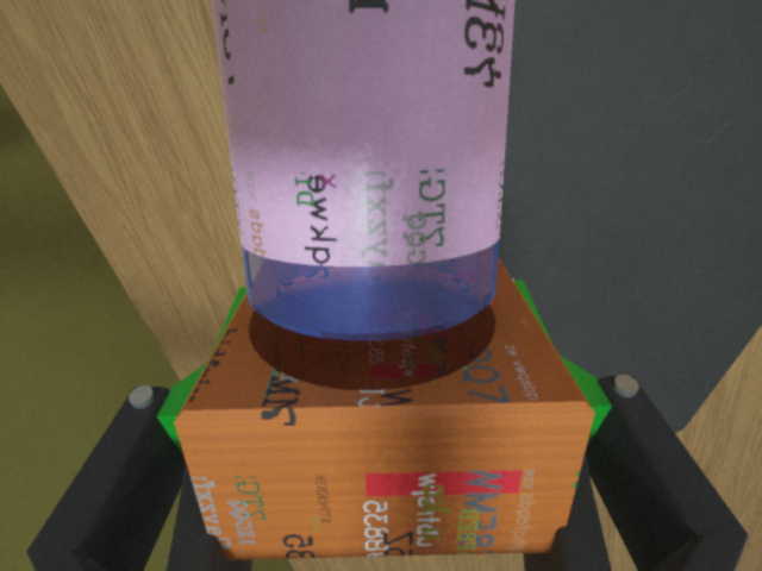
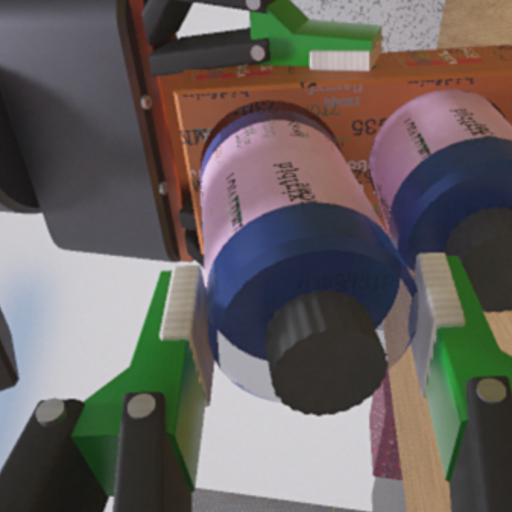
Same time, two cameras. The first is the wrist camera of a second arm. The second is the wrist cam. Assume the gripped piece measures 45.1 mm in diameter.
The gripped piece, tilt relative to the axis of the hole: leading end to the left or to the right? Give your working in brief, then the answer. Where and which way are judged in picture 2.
Leading end at [271, 176]
50 mm back along its center line: [296, 260]
If it were straight, that would be at [268, 262]
The difference has a component of 28.0 px to the right
At about 4.03 px/mm, that's 28.0 / 4.03 = 6.9 mm
Its tail end leans asin(6.9 / 50) = 8° that way, so its leading end points to the left
So: Left
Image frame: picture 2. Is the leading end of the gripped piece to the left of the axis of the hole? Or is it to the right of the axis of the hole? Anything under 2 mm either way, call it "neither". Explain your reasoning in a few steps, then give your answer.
Leading end at [271, 176], hole at [272, 171]
Gap along the axis ≈ 4.1 mm
Pushed straight in, it lands at [271, 171]
Its miss has a component of 0.4 px to the left
Scale that way ≈ 3.07 px/mm
Offset = 0.4 / 3.07 = 0.1 mm
So: neither
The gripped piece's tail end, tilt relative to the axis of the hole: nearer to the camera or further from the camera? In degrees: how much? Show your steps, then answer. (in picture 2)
If it were straight, the gripped piece would be seen about 25° from end-on
It's seen about 25° from end-on
Its tail end leans 25 - 25 = 0°
So: 0 degrees
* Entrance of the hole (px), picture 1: [372, 311]
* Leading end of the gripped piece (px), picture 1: [372, 293]
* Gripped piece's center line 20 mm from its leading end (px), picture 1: [369, 185]
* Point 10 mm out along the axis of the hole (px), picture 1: [370, 264]
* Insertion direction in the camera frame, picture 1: [0.02, 0.89, 0.45]
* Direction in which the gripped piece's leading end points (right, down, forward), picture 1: [0.02, 0.95, 0.32]
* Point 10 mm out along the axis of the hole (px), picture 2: [271, 184]
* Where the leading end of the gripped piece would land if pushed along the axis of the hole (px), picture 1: [373, 311]
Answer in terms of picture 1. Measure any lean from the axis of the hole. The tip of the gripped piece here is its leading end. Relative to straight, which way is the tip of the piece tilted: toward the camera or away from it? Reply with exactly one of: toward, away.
toward
